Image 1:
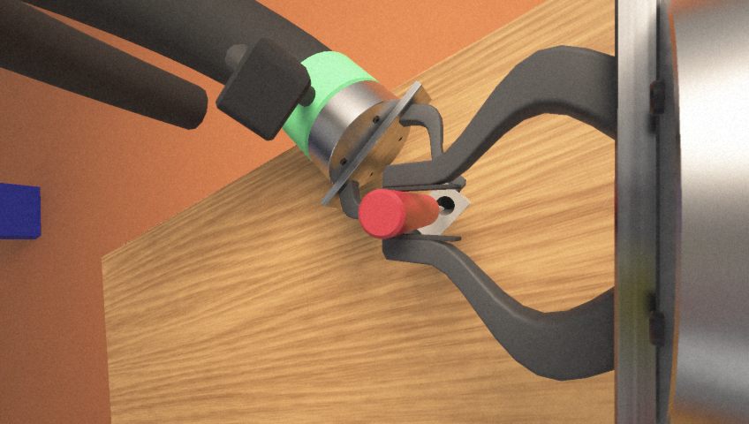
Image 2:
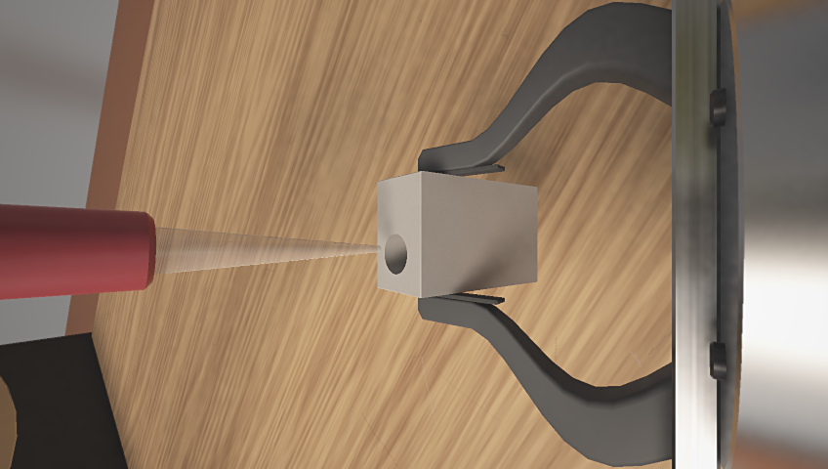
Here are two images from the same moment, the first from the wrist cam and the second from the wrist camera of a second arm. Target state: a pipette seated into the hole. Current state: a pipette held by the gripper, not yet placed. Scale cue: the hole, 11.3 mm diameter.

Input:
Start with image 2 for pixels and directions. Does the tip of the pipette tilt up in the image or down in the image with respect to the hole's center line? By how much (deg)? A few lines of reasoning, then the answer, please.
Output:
Tip at (379, 248)
50 mm back along its center line: (146, 250)
If it were straight, that would be at (144, 255)
The difference has a component of 4.7 px up in the image
At about 5.65 px/mm, that's 4.7 / 5.65 = 0.8 mm
Its back end leans asin(0.8 / 50) = 1° that way, so its tip points down in the image
Answer: 1 deg down
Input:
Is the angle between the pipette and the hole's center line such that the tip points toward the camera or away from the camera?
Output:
Away
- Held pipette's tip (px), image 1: (442, 208)
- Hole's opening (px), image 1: (444, 205)
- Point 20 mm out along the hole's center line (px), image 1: (442, 208)
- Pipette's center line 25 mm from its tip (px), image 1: (434, 209)
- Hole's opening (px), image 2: (395, 254)
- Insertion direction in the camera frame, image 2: [0.80, 0.00, 0.60]
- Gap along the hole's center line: 5.1 mm
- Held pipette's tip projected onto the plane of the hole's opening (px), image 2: (394, 248)
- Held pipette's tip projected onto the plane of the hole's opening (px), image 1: (443, 207)
